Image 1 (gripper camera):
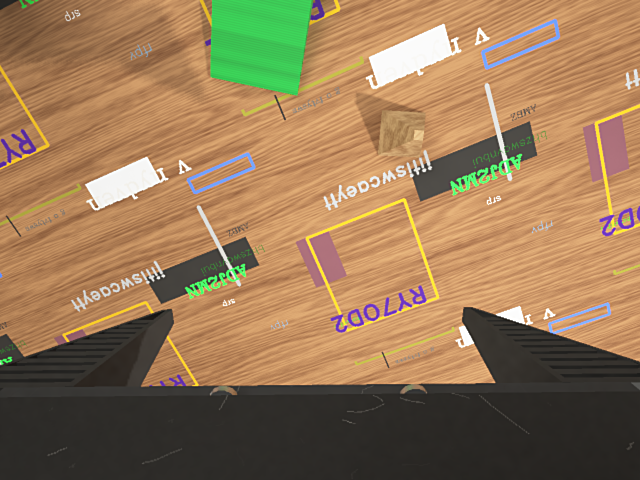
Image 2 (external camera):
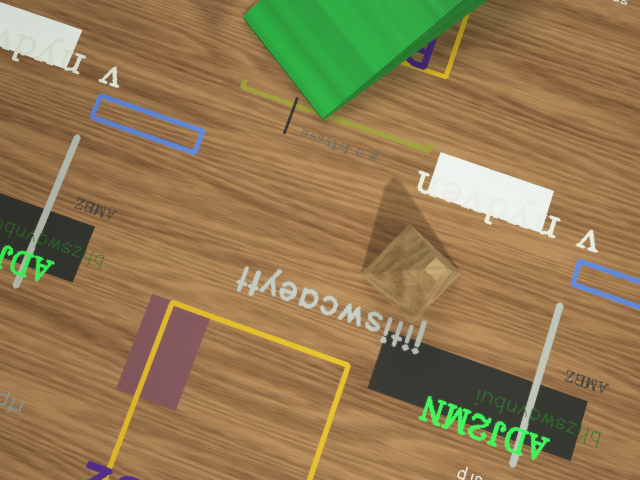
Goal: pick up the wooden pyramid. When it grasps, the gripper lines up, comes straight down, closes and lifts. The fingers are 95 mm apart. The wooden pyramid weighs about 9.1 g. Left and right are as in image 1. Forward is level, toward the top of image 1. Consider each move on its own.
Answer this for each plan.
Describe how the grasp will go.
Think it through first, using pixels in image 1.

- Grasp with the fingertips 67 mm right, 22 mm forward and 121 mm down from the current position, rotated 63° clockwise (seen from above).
Open fingertips: (393, 119) and (449, 251)
Their height above the table: 26 mm
Way in: clear.
The fingers overlap it by 17 mm from their tips.
They only catch its edge, so the first finger pushes it aside.
Answer: A finger catches its edge, and pushes it aside.

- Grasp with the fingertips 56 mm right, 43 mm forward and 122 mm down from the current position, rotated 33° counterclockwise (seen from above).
Open fingertips: (343, 196) and (476, 110)
Their height above the table: 25 mm
Way in: clear.
The fingers overlap it by 9 mm from their tips.
They meet a corner or a slope.
That's too steep for friction to hold.
Answer: It slips out as the fingers close.

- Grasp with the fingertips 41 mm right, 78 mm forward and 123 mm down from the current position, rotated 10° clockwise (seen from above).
Open fingertips: (308, 79) and (463, 108)
Their height above the table: 24 mm
Way in: clear.
Between the pads: nothing. They close 9 mm to the side of it.
Answer: The fingers miss it, and close on air.

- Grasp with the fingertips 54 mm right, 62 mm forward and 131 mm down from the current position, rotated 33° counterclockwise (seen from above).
Open fingertips: (339, 164) and (470, 76)
Their height above the table: 16 mm
Way in: clear.
The fingers overlap it by 23 mm from their tips.
They meet a corner or a slope.
That's too steep for friction to hold.
Answer: It slips out as the fingers close.

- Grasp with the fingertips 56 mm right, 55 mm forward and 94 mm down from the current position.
Open fingertips: (333, 136) and (509, 135)
Their height above the table: 53 mm
Way in: clear.
Between the pads: nothing. They close 10 mm short of it.
Answer: The fingers miss it, and close on air.
